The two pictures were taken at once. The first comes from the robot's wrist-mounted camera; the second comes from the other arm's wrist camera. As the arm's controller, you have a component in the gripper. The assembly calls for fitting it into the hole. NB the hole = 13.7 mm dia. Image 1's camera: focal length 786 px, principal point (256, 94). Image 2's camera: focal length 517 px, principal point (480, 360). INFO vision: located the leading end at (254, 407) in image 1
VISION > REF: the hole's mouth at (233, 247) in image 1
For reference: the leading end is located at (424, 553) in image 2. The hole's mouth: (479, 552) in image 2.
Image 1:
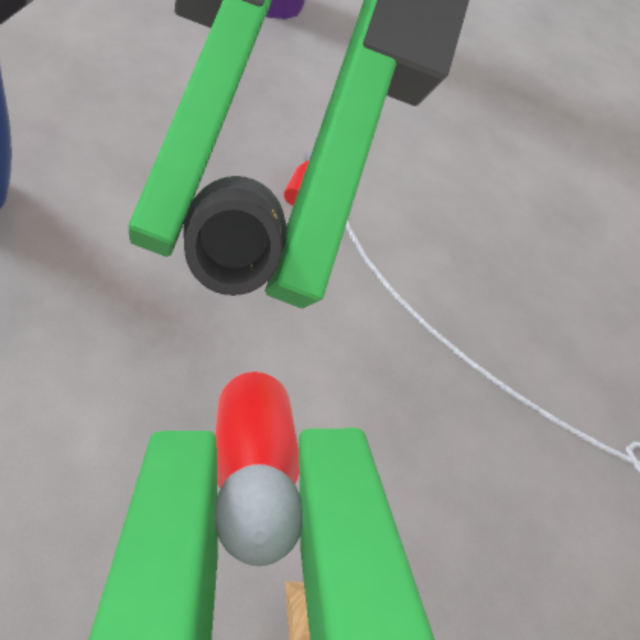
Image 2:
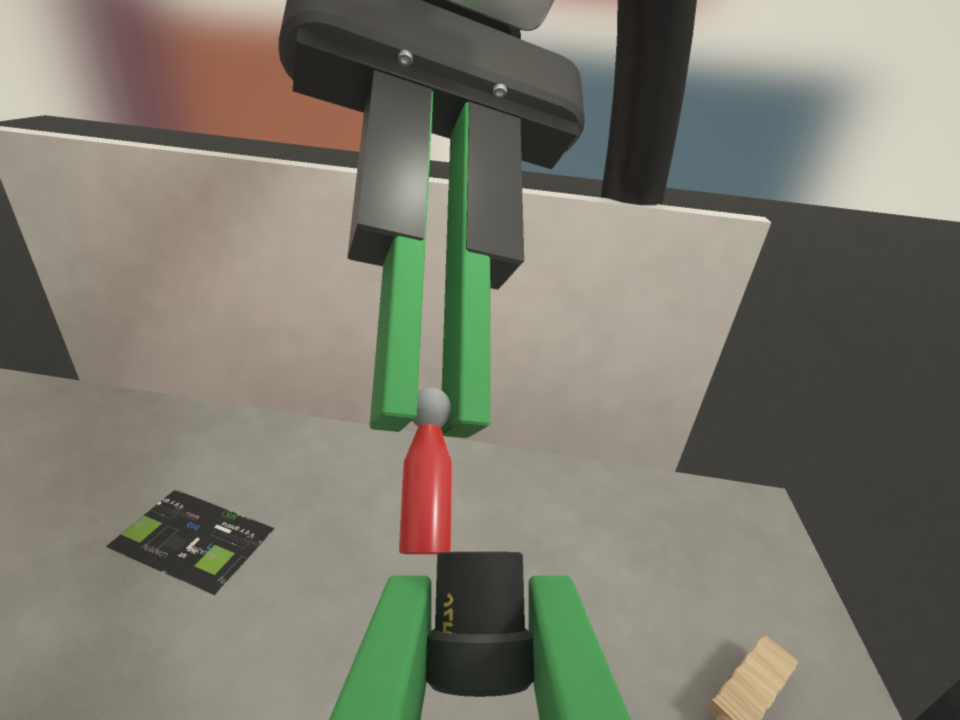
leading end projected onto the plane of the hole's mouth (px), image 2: (424, 555)
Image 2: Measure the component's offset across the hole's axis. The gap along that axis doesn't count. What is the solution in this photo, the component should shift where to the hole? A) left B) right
B
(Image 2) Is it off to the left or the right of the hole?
left
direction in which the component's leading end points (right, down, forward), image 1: [-0.02, 0.03, 1.00]
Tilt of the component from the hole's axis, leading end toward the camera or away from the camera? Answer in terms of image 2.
away
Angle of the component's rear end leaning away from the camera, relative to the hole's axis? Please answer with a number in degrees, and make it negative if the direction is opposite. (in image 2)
-2
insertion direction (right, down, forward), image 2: [0.00, 0.93, -0.37]
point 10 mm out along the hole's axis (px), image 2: (479, 503)
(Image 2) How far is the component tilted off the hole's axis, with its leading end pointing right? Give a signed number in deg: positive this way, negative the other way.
0
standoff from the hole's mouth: 0.03 cm
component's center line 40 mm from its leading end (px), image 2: (429, 402)
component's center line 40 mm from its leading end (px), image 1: (259, 520)
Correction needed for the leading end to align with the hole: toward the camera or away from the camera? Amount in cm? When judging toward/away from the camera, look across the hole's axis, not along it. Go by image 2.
toward, 2.68 cm
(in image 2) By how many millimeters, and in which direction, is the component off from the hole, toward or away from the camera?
26.8 mm away from the camera
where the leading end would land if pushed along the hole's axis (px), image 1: (254, 407)
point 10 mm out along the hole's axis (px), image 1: (231, 258)
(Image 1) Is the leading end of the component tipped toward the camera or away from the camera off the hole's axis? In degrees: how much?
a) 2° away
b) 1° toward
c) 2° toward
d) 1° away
a
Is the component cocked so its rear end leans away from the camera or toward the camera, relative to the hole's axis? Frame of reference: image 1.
toward
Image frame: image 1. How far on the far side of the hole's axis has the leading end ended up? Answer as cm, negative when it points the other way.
2.92
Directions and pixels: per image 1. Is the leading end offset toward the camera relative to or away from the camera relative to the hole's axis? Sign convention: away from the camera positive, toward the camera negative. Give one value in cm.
2.92
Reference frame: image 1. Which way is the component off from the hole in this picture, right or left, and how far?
Right, 5.0 mm
